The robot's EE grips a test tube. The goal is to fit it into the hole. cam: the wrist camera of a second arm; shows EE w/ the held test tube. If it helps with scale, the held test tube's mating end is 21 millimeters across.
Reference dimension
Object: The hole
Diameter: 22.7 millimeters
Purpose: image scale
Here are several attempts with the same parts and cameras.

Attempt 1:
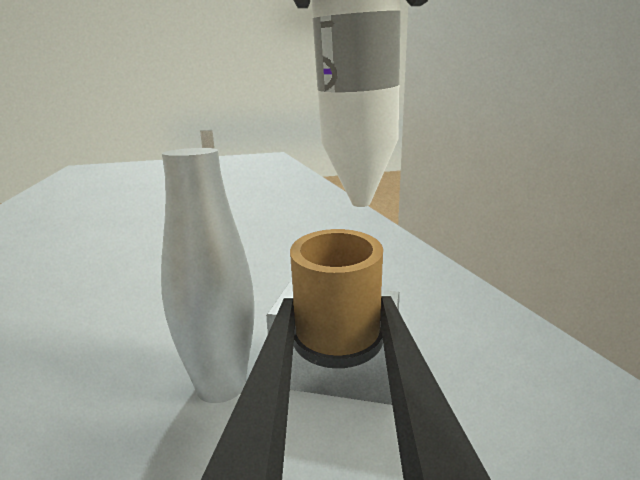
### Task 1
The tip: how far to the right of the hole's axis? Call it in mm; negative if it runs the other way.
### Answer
7.5
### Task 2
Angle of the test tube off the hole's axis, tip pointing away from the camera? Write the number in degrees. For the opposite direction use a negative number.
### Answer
0.2
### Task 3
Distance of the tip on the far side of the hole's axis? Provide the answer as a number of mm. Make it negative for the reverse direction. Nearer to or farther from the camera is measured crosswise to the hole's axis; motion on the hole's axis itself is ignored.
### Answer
-0.3
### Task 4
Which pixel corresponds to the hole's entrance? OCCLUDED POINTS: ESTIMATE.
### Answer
[336, 248]
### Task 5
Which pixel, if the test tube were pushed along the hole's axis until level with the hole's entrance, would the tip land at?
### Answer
[360, 249]
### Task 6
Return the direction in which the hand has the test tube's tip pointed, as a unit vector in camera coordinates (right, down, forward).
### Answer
[0.07, 0.89, 0.45]

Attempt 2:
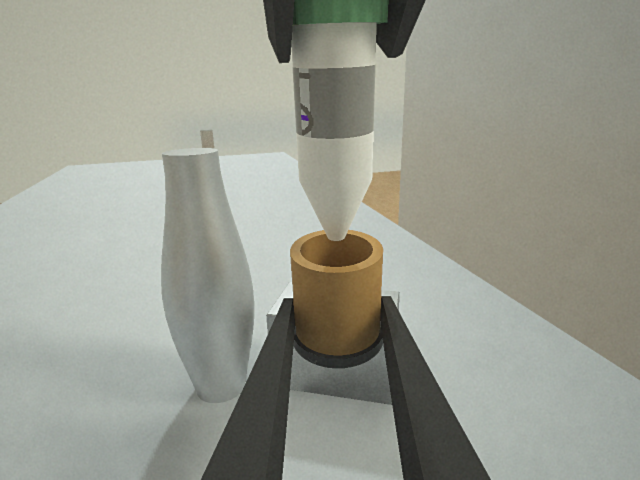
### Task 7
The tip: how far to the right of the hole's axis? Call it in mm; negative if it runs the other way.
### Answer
0.0
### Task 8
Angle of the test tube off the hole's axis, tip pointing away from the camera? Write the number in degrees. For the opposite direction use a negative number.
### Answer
0.0
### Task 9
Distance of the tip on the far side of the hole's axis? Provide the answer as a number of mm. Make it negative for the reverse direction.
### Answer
0.0
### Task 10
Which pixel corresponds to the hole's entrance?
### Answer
[336, 248]
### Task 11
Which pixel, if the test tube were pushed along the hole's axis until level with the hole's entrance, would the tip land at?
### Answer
[336, 248]
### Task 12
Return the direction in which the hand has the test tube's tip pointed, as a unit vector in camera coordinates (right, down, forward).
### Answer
[0.03, 0.89, 0.45]
